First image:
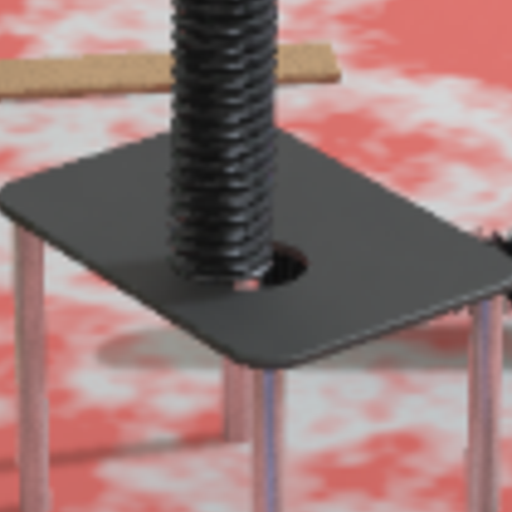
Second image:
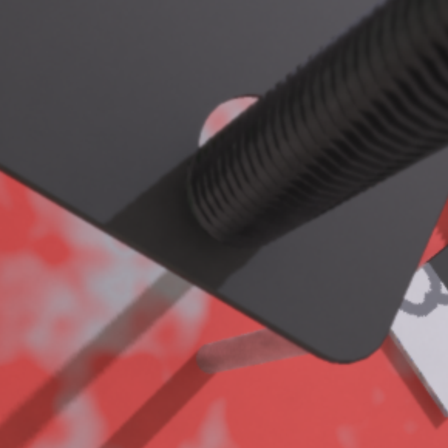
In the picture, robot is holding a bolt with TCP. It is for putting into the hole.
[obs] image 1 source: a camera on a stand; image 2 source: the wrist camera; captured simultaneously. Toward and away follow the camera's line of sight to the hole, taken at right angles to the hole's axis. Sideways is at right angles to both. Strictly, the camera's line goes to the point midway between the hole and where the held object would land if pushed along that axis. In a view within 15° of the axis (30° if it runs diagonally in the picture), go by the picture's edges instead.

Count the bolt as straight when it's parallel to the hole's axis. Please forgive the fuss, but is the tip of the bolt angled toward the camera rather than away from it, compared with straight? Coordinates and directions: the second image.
Yes
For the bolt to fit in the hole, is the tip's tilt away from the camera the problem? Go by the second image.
No
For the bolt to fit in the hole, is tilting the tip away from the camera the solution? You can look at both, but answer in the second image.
Yes
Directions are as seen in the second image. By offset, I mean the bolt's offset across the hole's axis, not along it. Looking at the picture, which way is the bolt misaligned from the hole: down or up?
Down
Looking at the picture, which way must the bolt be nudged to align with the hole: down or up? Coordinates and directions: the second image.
Up
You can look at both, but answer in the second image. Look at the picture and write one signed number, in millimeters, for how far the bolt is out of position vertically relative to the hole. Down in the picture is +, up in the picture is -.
+3.1 mm
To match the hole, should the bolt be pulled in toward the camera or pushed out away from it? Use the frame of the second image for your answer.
Pushed out
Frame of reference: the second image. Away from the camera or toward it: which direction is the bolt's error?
Toward the camera.
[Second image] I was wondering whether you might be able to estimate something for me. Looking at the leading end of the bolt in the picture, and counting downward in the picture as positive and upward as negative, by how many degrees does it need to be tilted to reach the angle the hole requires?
-2°
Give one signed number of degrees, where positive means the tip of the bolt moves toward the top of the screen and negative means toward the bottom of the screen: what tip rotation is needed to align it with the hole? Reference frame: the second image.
2
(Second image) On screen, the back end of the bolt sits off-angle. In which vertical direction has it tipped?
Up
